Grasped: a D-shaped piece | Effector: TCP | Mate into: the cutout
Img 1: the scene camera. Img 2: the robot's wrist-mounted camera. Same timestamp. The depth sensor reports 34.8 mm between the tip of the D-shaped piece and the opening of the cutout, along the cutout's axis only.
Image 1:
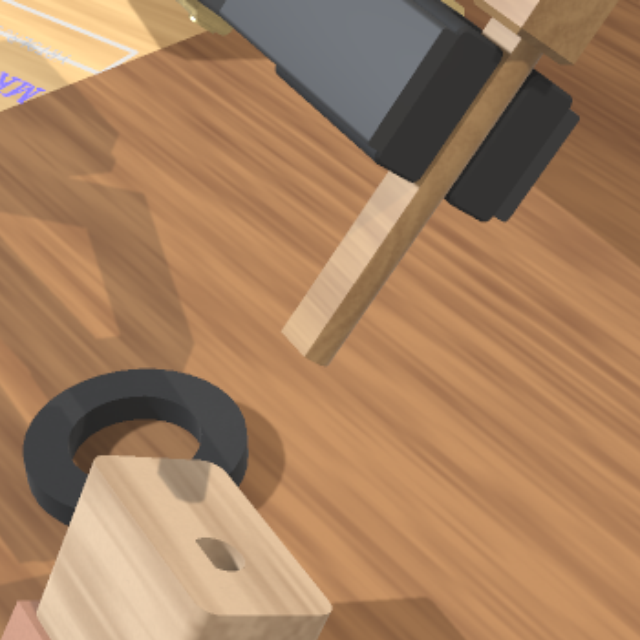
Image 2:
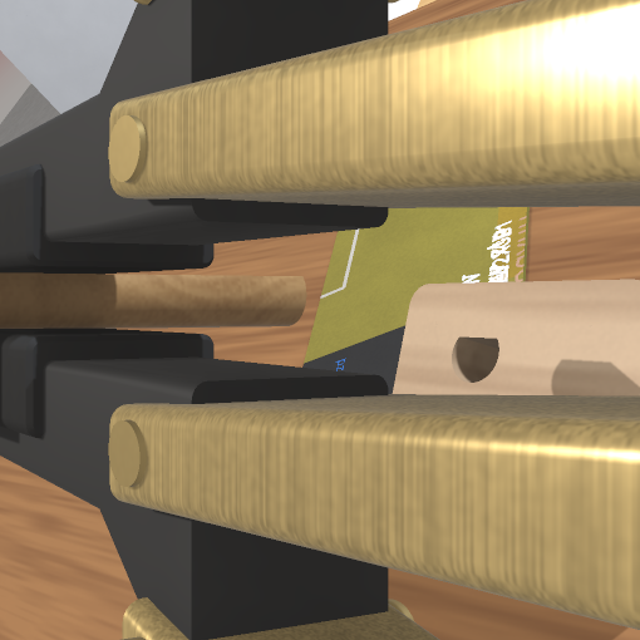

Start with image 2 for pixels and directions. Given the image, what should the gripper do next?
Tilt the D-shaped piece's back end 14 deg toward the top of the picture and 3 deg to the far side, pivoting on its tip. Move the D-shaped piece 1.0 mm to the far side. Then guide it straight in.
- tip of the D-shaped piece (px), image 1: (303, 348)
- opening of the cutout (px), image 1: (218, 554)
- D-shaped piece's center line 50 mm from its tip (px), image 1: (522, 27)
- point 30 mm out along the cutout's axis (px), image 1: (294, 382)
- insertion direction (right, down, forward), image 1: [-0.35, 0.77, 0.53]
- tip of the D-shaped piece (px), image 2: (286, 294)
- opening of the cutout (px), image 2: (474, 354)
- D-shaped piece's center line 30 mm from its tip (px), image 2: (77, 294)
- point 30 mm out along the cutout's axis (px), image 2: (310, 303)
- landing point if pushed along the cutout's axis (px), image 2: (480, 354)
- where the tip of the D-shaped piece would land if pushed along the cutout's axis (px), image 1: (215, 550)
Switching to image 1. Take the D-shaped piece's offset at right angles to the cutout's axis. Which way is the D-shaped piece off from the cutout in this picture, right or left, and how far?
Left, 0.7 mm
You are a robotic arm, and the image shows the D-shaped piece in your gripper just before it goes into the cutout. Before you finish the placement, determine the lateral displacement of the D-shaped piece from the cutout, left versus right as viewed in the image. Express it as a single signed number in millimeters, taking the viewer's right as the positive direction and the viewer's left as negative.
-0.7 mm
